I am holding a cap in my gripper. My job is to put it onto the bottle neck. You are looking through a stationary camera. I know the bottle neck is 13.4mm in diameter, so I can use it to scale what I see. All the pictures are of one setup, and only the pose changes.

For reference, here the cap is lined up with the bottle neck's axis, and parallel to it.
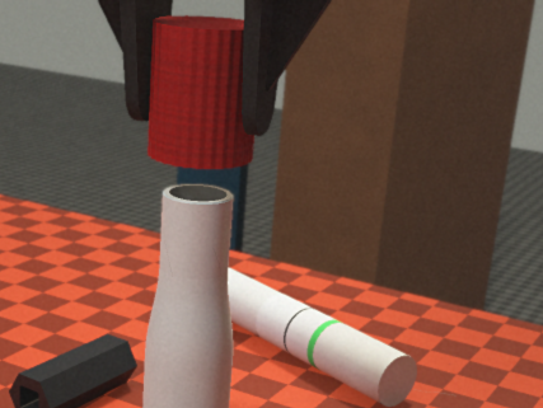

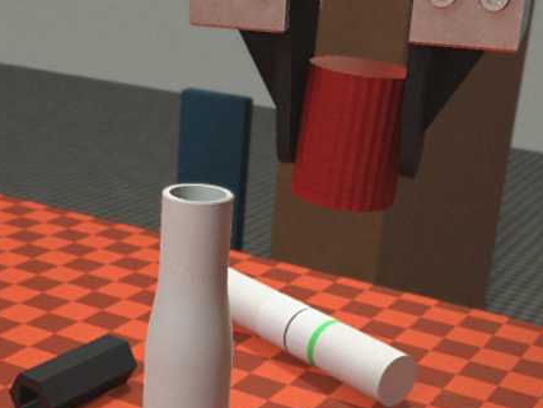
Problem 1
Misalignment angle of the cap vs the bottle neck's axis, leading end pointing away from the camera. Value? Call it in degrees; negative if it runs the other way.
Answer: 1
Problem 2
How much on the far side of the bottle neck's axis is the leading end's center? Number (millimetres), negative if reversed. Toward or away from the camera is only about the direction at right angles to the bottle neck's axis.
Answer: 2.7
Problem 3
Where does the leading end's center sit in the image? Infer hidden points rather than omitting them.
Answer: [341, 195]
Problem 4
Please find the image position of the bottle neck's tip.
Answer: [198, 193]
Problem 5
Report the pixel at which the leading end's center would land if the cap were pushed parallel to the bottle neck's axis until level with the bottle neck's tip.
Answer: [341, 200]

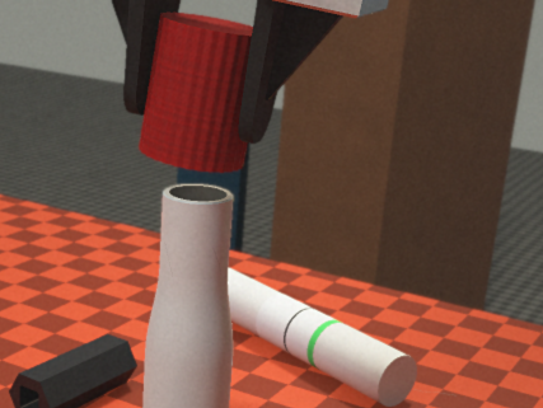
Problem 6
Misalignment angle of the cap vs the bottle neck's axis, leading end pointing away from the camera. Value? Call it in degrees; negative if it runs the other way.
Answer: 0
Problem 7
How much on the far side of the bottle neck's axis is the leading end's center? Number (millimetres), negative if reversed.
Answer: -1.5
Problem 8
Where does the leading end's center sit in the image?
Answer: [191, 156]
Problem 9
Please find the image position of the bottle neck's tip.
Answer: [198, 193]
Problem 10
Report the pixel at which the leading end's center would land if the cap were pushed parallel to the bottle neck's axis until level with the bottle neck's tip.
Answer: [189, 194]

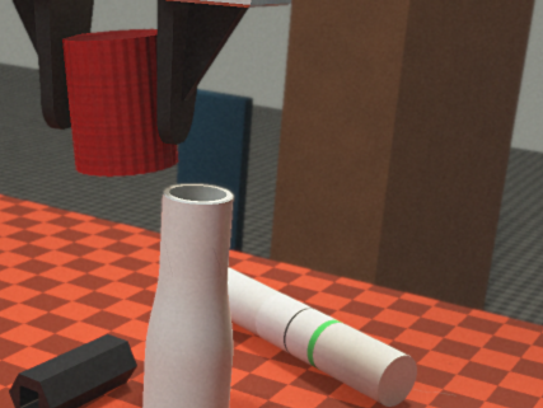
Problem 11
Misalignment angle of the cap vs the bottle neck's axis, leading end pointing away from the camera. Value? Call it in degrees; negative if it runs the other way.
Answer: -2
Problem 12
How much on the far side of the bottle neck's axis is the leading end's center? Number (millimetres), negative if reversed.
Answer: 4.4
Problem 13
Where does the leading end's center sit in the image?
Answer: [127, 164]
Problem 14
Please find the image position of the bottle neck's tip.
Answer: [198, 193]
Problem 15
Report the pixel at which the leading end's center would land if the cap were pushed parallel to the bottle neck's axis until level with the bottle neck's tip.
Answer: [126, 183]

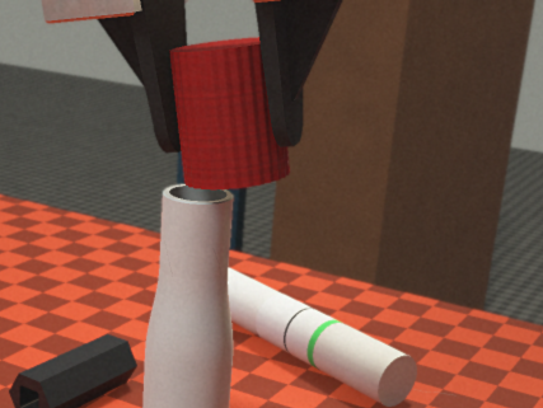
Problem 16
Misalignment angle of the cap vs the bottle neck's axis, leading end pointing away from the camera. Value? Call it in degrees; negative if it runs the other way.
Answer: -3
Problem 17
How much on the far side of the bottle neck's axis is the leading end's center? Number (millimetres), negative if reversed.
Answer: -1.8
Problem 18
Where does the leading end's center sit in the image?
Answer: [237, 177]
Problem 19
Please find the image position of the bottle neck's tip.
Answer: [198, 193]
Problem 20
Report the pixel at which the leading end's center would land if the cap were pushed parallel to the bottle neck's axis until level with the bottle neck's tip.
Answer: [235, 198]

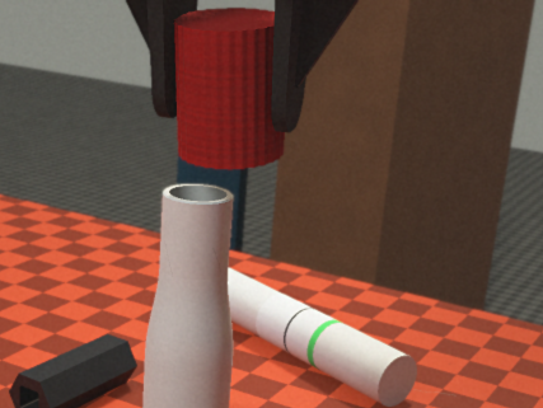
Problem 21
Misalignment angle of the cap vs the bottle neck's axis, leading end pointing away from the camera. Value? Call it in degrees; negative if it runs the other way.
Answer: 5
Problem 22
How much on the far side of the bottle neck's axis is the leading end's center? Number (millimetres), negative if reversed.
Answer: -0.8
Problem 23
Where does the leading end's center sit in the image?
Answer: [231, 151]
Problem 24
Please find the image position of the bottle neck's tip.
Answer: [198, 193]
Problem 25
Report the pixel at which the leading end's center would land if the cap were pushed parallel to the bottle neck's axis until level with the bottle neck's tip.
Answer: [228, 196]

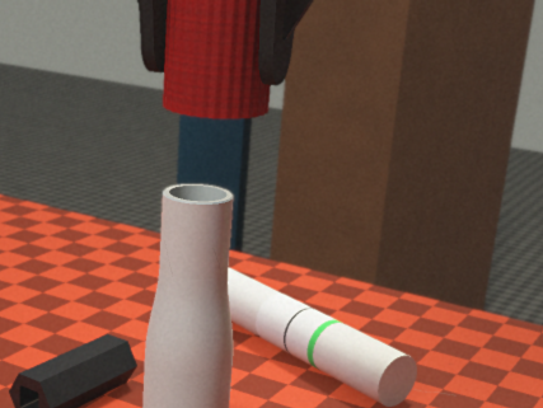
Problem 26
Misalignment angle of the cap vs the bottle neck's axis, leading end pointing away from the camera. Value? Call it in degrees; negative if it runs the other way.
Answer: 0
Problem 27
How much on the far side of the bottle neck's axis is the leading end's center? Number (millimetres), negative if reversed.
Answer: 2.2
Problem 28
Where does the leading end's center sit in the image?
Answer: [215, 107]
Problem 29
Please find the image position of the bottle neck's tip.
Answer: [198, 193]
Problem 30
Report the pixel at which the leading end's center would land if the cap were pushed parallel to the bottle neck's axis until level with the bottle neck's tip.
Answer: [210, 190]

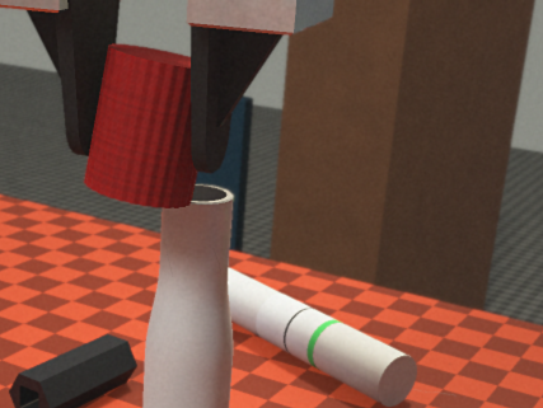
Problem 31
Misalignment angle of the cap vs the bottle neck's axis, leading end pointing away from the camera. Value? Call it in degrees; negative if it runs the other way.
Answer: -2
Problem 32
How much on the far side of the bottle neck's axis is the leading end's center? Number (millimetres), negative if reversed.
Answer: -9.1
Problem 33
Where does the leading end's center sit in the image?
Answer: [137, 191]
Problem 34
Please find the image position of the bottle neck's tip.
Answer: [198, 193]
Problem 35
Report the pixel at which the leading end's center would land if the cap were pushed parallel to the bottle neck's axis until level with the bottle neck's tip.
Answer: [137, 203]
